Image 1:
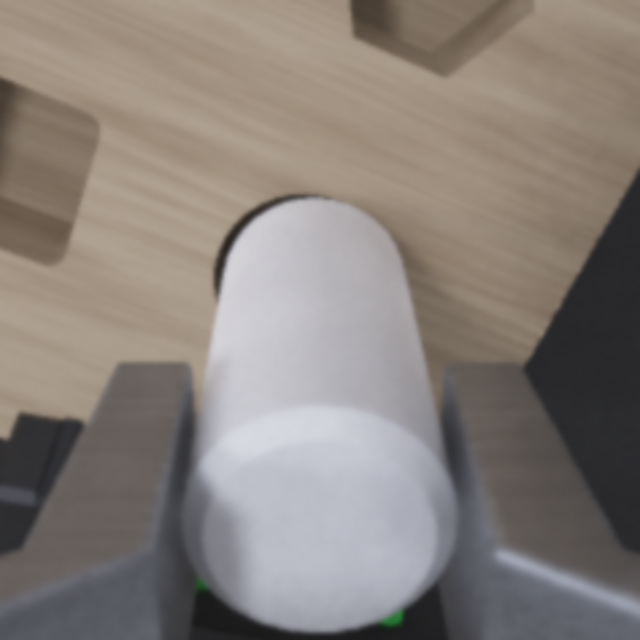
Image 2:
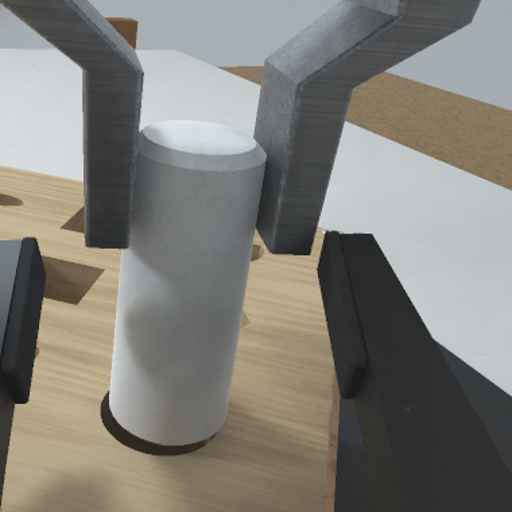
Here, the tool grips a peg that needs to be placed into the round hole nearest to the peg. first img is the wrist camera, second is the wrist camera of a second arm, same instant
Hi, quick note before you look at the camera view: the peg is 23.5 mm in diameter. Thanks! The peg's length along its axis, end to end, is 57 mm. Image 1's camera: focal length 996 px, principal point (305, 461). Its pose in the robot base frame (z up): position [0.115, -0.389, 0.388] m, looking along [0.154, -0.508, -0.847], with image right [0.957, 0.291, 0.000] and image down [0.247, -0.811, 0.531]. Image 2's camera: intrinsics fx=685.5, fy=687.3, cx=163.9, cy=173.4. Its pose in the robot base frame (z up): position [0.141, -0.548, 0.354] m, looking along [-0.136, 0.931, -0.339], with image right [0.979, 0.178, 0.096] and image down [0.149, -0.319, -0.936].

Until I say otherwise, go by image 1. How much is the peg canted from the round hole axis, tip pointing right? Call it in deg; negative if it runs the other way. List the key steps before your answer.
Tip at (314, 281)
50 mm back along its center line: (318, 492)
If it were straight, that would be at (318, 492)
The difference has a component of 0.0 px right
At about 11.17 px/mm, that's 0.0 / 11.17 = 0.0 mm
Its rear end leans asin(0.0 / 50) = 0° that way
Final answer: 0
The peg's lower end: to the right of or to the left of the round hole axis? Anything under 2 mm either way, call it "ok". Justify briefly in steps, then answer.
Tip at (314, 281), round hole at (303, 283)
Gap along the axis ≈ 0.1 mm
Pushed straight in, it lands at (314, 281)
Its miss has a component of 10.7 px right
Scale that way ≈ 7.56 px/mm
Offset = 10.7 / 7.56 = 1.4 mm
Final answer: ok
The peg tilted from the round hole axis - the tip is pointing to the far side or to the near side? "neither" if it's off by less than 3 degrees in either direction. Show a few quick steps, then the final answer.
Tip at (314, 281)
50 mm back along its center line: (318, 492)
If it were straight, that would be at (318, 492)
The difference has a component of 0.0 px to the far side
At about 9.28 px/mm, that's 0.0 / 9.28 = 0.0 mm
Its rear end leans asin(0.0 / 50) = 0° that way
Final answer: neither
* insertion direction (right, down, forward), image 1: [0.00, -0.53, 0.85]
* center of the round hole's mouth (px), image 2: (160, 412)
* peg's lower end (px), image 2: (167, 410)
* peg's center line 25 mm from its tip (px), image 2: (180, 301)
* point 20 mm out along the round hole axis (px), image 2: (170, 325)
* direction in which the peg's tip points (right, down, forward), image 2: [-0.10, 0.94, 0.34]
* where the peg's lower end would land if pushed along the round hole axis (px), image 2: (167, 411)
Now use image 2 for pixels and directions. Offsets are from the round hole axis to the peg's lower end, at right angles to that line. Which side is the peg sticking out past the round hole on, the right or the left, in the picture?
right
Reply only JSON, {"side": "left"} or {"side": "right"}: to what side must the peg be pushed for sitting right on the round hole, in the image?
{"side": "left"}
